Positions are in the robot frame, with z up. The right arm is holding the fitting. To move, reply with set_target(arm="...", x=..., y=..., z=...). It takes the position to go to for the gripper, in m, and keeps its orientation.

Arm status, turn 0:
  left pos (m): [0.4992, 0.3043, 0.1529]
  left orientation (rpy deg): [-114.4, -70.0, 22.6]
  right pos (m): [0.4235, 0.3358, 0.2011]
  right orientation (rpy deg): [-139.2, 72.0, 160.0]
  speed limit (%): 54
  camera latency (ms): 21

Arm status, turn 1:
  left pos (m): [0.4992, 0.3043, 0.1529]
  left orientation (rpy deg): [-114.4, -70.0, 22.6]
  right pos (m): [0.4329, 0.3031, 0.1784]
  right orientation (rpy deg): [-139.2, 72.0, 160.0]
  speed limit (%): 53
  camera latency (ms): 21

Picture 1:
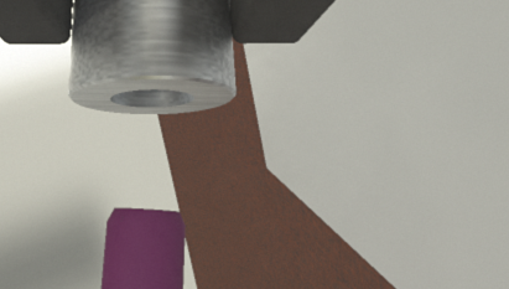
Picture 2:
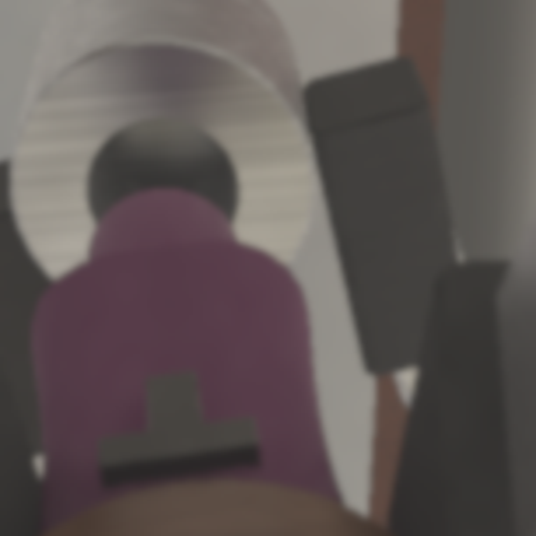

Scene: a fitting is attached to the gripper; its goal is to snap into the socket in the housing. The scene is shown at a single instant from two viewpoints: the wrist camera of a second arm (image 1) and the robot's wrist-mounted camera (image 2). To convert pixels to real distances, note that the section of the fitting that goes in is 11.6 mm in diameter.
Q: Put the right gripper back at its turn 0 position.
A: set_target(arm="right", x=0.4235, y=0.3358, z=0.2011)
